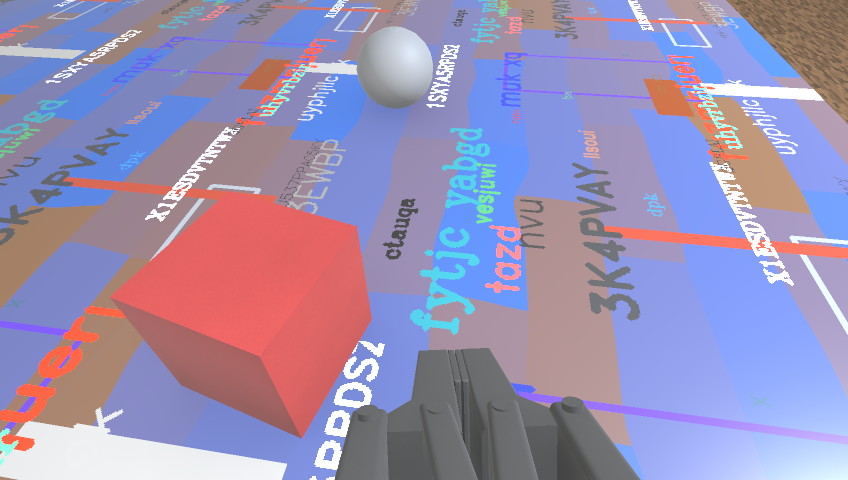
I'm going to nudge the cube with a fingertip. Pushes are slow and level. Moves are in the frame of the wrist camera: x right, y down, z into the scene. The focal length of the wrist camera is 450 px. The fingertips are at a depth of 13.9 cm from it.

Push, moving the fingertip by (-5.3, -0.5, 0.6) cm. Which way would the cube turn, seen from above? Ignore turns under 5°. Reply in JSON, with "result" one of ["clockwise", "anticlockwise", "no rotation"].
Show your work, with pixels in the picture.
The push goes from (455, 384) to (287, 363).
In the picture, it goes mostly left.
The center of mass is at (264, 310). Projected to the push's height, it's at (266, 316).
The push's line passes below the center of mass.
Pushing left, below the center of mass, turns it clockwise.
Answer: {"result": "clockwise"}

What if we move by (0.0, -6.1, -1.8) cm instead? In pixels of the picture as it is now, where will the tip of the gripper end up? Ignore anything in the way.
(459, 178)

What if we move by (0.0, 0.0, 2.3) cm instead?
(451, 363)

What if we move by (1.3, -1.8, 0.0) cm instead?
(497, 325)

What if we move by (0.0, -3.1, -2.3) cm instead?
(461, 293)

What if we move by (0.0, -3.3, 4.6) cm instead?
(447, 267)
